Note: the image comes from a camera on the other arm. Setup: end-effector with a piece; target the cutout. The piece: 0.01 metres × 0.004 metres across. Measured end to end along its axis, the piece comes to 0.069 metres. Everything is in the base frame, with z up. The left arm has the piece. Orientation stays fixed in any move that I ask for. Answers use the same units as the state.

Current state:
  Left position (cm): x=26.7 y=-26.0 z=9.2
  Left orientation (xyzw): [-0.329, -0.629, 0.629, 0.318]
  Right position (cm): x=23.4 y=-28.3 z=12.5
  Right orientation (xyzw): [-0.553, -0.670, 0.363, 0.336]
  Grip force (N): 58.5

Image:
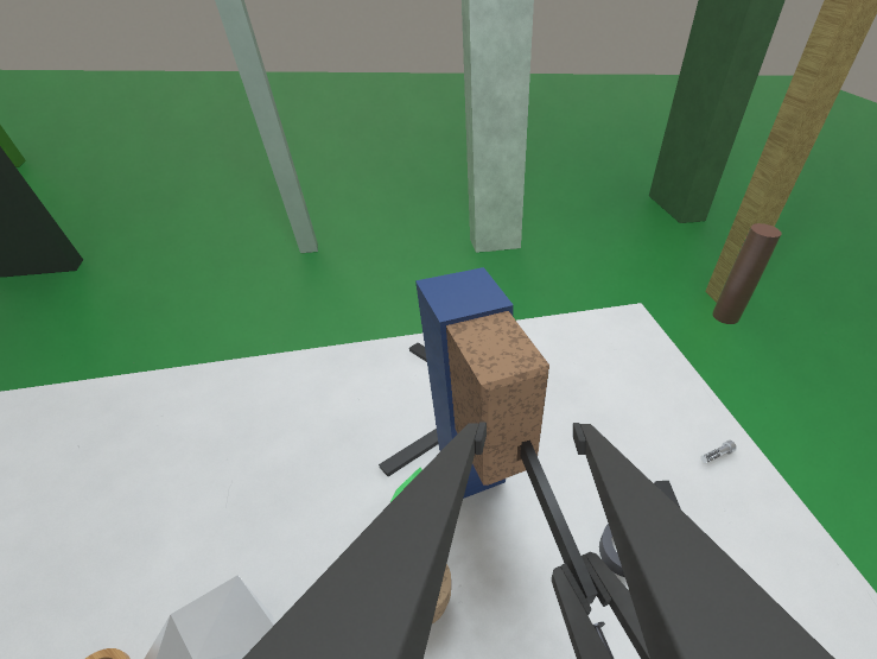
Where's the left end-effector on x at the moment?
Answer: 26.7

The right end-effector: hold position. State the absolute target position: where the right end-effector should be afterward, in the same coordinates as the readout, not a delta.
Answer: x=23.4 y=-28.3 z=12.5
